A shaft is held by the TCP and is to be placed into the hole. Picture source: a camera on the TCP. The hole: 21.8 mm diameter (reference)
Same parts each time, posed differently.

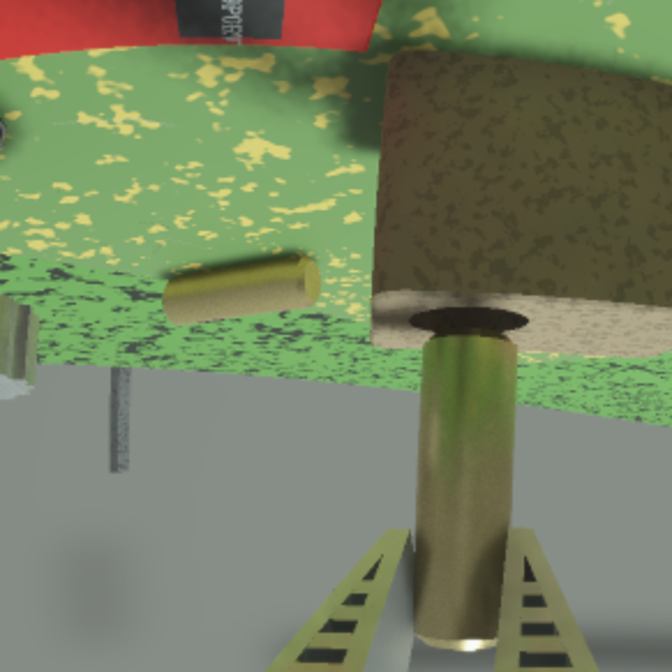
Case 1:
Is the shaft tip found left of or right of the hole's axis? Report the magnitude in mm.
Right, 0.6 mm
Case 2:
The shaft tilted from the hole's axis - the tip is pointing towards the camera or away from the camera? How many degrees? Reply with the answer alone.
Away, 1°

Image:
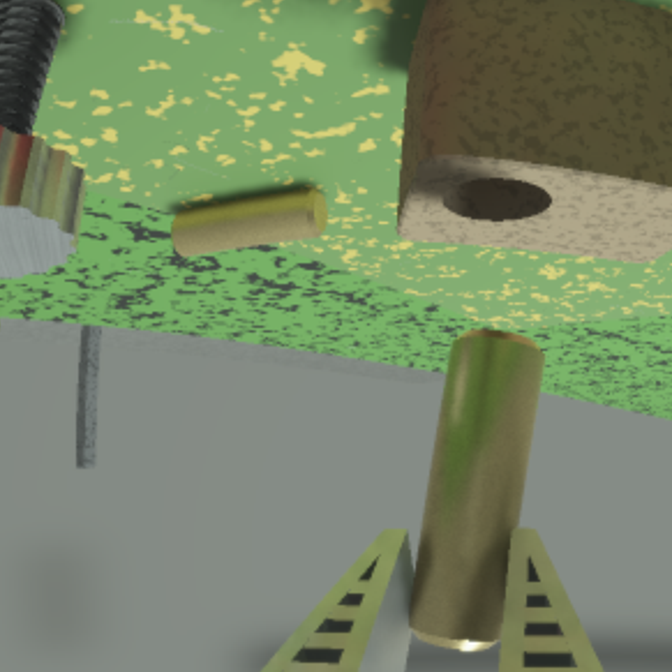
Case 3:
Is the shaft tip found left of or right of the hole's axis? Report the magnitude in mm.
Right, 1.1 mm
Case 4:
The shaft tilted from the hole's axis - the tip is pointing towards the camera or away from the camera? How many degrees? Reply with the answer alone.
Away, 2°

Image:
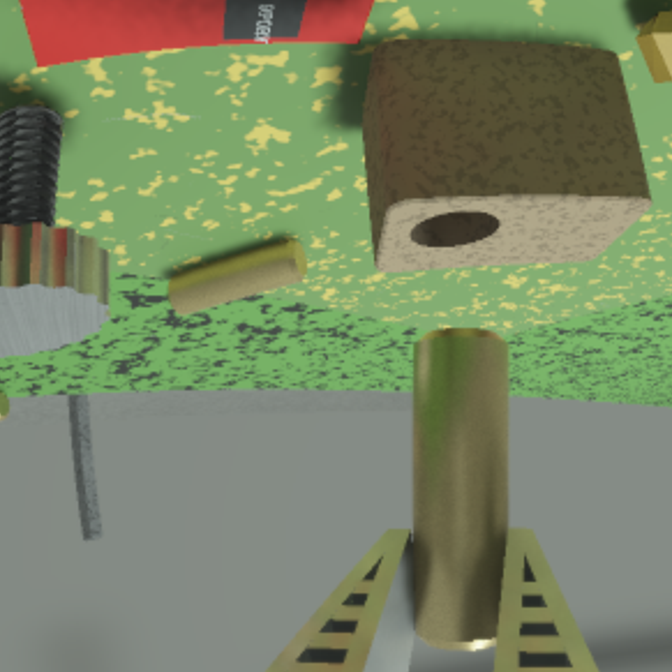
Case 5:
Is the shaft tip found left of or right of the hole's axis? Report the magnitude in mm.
Left, 1.6 mm
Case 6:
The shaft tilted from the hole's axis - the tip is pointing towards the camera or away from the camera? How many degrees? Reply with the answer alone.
Towards, 1°

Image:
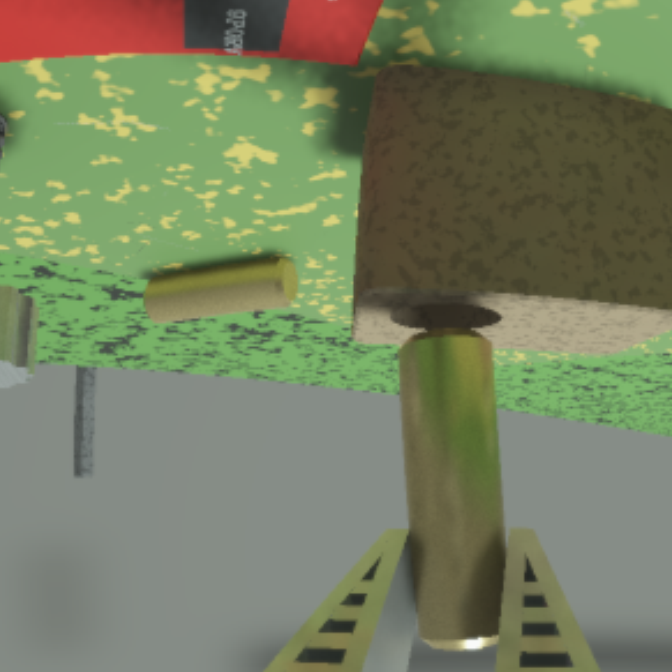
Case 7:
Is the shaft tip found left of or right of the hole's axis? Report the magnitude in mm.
Left, 0.2 mm
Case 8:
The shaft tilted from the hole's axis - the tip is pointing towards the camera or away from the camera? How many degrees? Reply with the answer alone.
Away, 2°

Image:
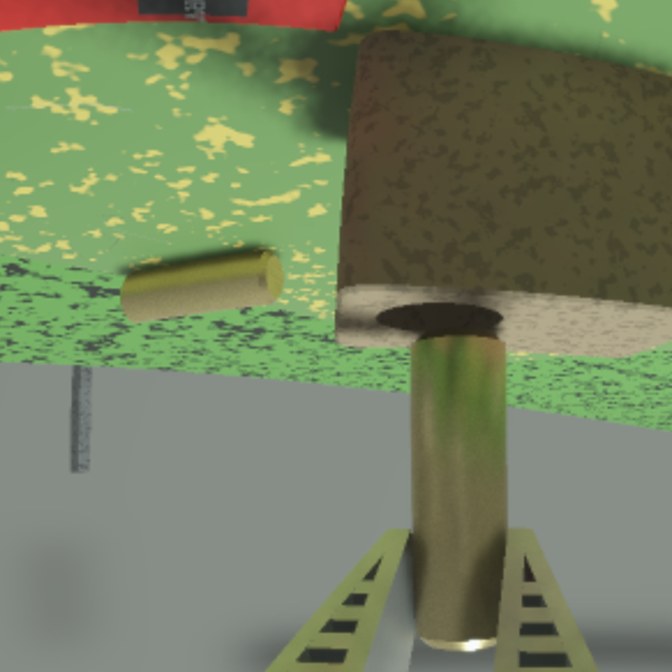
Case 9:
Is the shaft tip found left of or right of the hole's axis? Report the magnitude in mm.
Right, 3.4 mm
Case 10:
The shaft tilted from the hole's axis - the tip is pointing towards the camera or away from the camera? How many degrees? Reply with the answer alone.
Away, 1°

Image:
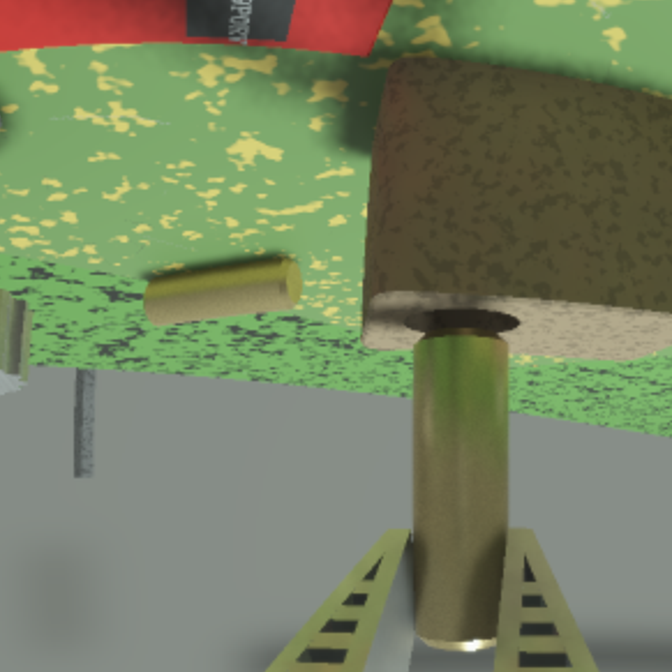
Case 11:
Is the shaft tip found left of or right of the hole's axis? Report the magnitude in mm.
0.0 mm
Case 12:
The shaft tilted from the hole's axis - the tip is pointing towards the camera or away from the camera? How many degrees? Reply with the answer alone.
0°

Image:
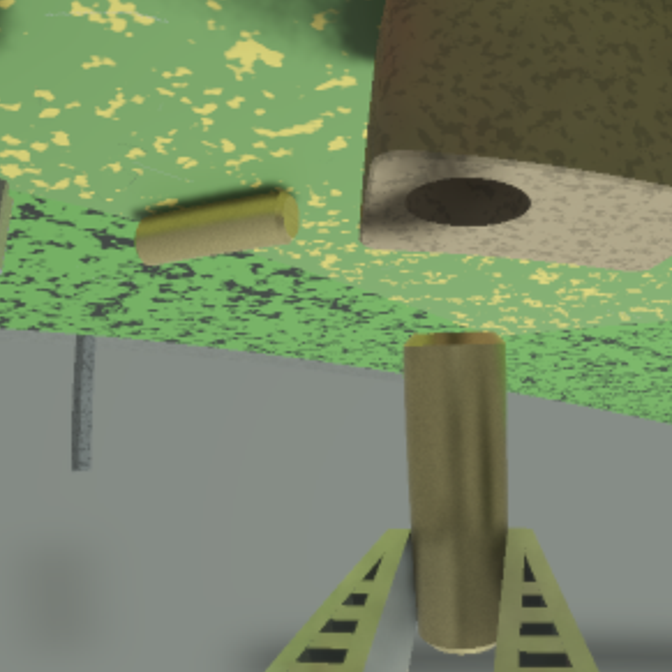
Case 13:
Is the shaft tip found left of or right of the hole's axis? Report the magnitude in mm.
Left, 1.8 mm
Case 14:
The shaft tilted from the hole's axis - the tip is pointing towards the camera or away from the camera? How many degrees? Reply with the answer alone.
Towards, 13°

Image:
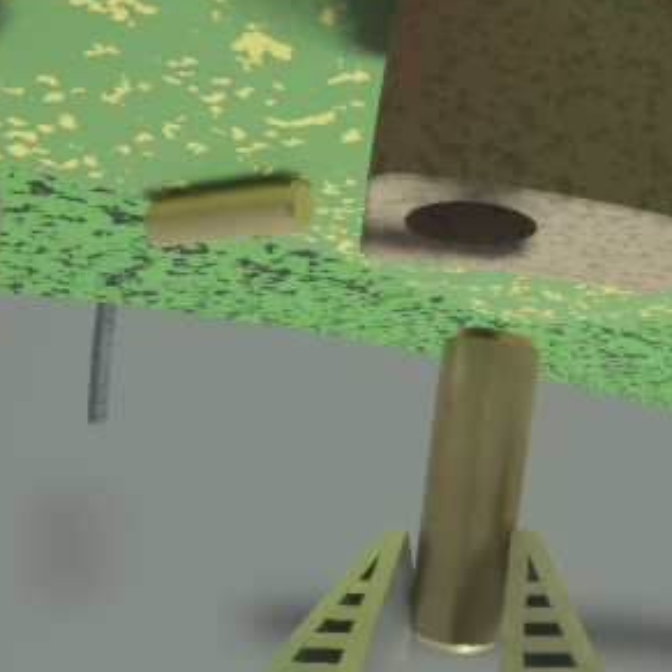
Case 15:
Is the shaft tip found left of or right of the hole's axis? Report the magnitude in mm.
Right, 5.5 mm
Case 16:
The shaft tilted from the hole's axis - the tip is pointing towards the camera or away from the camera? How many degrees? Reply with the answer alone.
Towards, 3°
